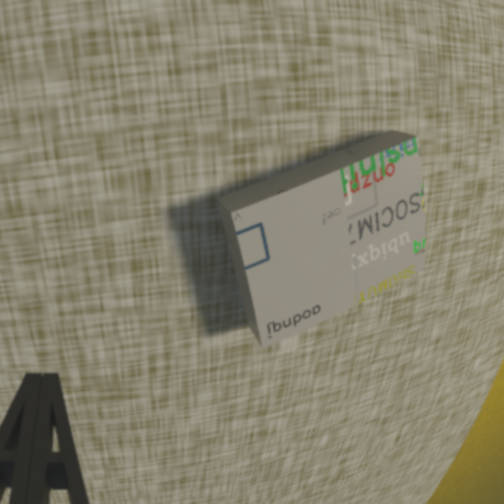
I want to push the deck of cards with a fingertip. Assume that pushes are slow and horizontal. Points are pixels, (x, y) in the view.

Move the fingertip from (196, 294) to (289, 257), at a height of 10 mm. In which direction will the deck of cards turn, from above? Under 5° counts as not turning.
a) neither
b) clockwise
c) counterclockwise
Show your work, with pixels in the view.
In the view, it goes mostly right.
The center of mass is at (335, 236).
The push's line passes through the center of mass.
Pushing right, through the center of mass, slides it with almost no turn.
Answer: a
